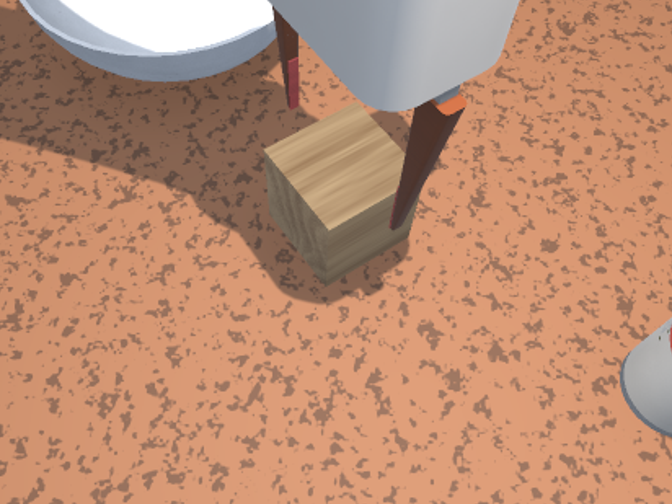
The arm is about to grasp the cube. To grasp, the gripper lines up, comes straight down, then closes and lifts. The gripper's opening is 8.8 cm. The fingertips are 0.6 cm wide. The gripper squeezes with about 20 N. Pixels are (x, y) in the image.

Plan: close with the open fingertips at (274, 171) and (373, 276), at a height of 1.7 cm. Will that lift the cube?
Yes
